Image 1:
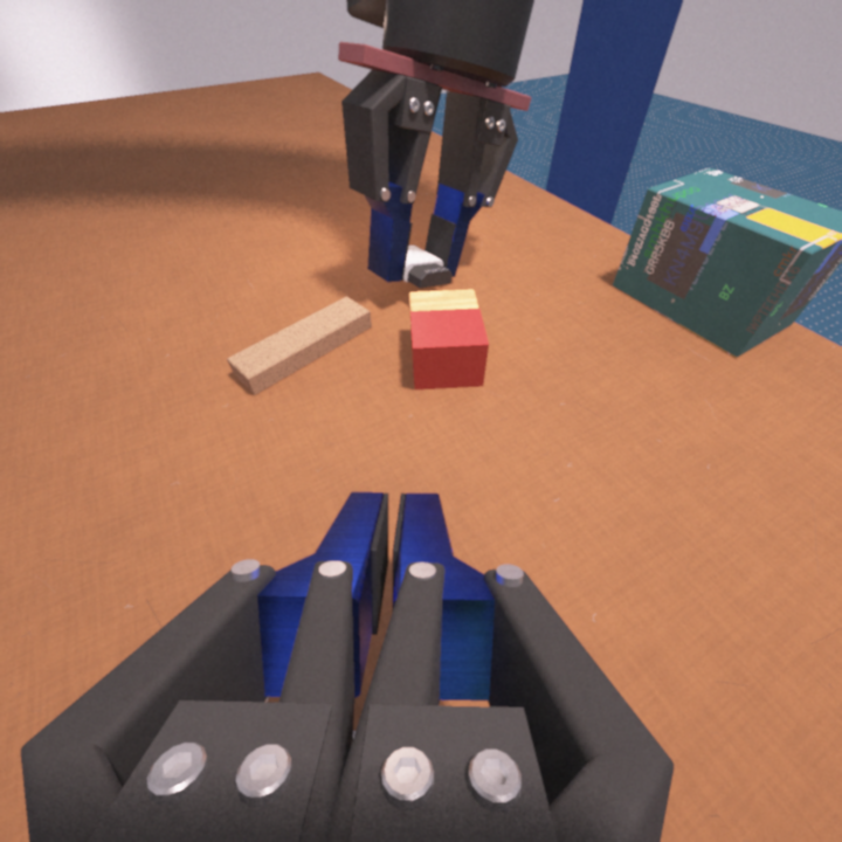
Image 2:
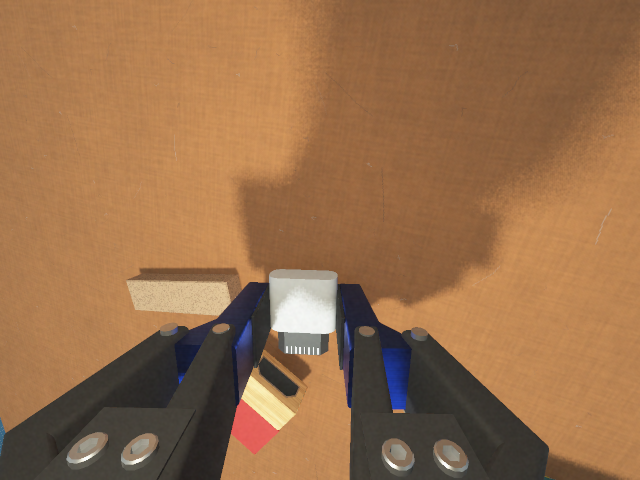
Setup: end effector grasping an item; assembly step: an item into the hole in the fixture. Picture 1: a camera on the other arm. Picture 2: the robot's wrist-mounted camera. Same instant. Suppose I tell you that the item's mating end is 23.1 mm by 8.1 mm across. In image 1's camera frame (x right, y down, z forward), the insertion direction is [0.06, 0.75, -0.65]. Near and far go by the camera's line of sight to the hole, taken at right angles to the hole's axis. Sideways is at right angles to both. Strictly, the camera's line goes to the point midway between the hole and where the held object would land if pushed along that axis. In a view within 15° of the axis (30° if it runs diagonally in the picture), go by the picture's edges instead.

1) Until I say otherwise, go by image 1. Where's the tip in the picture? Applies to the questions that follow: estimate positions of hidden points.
[437, 279]

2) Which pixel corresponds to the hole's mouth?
[441, 305]

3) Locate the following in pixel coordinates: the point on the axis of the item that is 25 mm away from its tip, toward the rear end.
[409, 263]

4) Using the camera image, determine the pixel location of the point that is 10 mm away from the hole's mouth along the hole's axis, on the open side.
[439, 294]

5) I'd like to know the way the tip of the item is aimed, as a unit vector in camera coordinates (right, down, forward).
[0.62, 0.56, -0.56]

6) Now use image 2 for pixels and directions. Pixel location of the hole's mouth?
[277, 378]

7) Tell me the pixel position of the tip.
[303, 349]

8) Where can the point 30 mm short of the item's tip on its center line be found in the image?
[303, 288]

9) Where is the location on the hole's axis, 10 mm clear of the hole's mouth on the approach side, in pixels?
[287, 367]

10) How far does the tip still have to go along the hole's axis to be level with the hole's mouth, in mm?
25.3 mm

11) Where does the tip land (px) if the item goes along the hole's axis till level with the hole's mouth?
[277, 378]

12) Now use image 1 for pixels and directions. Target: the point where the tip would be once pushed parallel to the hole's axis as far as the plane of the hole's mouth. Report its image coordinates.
[441, 305]

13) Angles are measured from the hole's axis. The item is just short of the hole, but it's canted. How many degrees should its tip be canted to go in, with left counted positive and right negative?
+34.7°

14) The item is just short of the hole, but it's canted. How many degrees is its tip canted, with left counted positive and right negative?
-34.7°

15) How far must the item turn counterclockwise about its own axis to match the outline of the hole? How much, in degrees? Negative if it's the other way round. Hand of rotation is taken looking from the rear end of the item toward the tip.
-13.2

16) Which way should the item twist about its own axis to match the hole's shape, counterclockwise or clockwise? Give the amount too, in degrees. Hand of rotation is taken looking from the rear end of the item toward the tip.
clockwise, 13.2°
